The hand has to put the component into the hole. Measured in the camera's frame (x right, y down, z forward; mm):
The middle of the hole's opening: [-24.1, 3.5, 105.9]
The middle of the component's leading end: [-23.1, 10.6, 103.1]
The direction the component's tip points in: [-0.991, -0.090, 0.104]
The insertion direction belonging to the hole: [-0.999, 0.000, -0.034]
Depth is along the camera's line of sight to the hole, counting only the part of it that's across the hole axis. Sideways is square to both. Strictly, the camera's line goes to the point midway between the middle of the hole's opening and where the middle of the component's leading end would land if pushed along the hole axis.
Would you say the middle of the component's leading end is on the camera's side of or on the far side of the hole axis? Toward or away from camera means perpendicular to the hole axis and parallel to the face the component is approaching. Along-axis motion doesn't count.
camera's side

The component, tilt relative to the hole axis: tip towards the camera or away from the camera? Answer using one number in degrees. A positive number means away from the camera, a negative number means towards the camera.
8

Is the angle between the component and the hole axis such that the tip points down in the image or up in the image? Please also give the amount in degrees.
up, 6 deg

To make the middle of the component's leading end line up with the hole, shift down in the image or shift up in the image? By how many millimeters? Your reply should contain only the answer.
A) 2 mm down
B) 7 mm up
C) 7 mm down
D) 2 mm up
B
